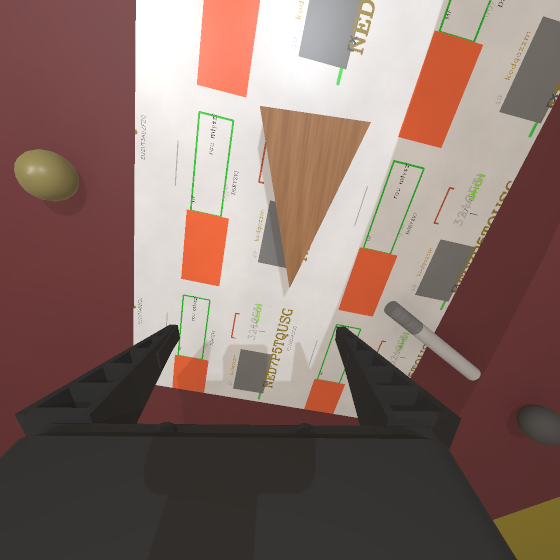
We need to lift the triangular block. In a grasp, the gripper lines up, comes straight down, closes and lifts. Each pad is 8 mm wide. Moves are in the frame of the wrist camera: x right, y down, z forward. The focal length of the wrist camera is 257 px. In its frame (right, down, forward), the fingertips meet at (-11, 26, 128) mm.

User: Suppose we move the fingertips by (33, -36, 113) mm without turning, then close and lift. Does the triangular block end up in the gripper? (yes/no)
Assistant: yes

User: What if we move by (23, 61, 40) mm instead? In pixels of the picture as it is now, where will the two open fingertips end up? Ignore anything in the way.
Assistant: (238, 412) and (358, 413)

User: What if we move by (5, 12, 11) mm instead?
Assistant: (195, 349) and (339, 350)

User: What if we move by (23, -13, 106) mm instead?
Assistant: (249, 294) and (335, 295)

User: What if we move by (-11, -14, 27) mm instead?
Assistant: (178, 299) and (308, 300)

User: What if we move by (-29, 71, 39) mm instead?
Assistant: (158, 428) and (278, 429)

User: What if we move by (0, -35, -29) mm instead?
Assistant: (149, 255) and (352, 258)

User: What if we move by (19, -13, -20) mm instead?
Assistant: (206, 309) and (392, 312)

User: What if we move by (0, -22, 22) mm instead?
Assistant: (193, 285) and (327, 287)
